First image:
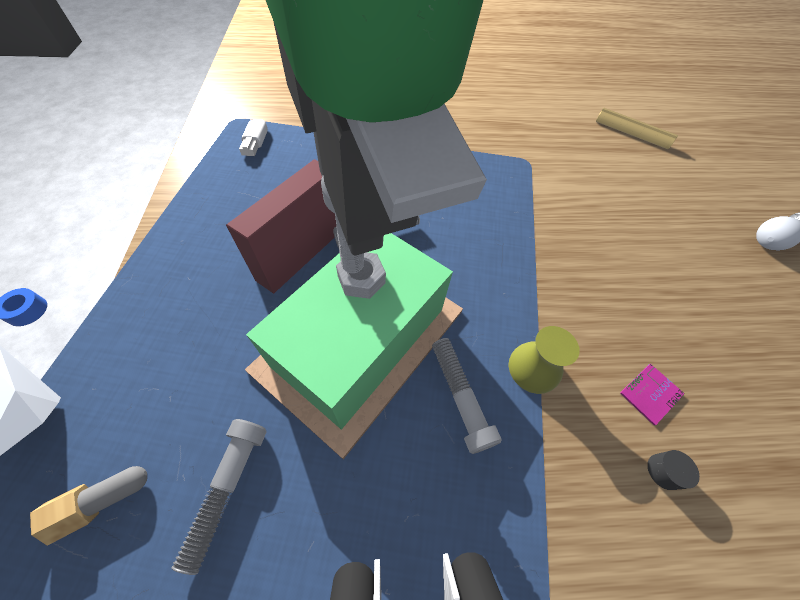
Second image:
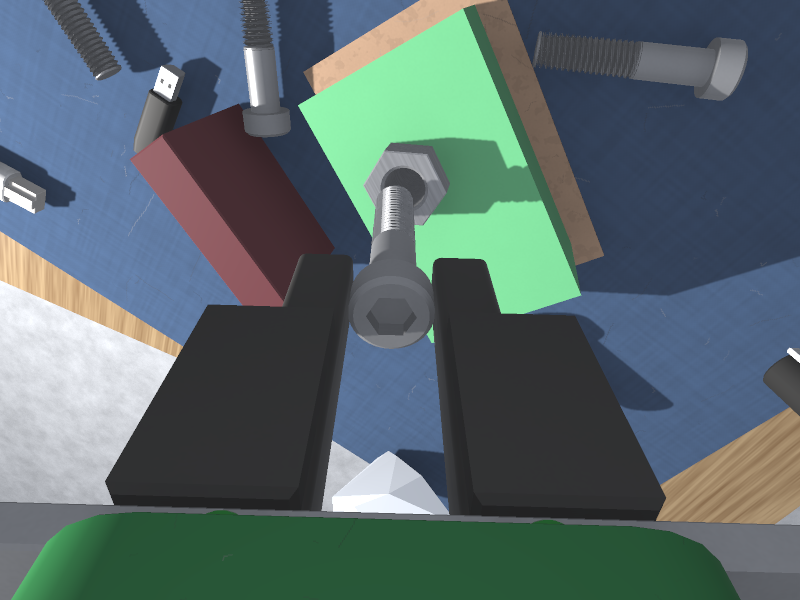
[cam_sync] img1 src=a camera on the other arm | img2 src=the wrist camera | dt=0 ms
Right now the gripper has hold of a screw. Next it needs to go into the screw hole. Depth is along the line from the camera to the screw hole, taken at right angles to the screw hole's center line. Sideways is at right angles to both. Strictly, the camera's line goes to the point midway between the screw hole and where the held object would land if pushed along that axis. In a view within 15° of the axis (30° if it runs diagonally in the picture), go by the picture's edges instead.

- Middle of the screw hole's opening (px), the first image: (360, 268)
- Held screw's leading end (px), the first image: (352, 263)
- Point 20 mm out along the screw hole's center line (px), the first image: (358, 243)
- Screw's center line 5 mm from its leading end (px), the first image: (352, 259)
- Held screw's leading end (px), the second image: (394, 202)
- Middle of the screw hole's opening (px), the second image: (404, 189)
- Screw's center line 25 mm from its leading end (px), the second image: (393, 236)
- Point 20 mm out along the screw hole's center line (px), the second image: (390, 212)
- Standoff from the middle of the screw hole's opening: 2.9 mm
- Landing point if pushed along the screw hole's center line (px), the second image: (396, 199)
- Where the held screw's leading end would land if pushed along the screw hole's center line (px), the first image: (353, 267)
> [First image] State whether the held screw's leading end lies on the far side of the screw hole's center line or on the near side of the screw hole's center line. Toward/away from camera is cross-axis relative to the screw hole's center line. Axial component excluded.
Far side
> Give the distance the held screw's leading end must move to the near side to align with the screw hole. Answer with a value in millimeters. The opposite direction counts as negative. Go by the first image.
1.4
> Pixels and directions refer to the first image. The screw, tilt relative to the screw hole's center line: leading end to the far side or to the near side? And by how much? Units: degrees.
11 degrees to the far side
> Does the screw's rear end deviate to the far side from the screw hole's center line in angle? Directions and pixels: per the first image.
No
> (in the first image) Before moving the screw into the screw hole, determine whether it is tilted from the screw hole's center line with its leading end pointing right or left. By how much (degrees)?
2 degrees left
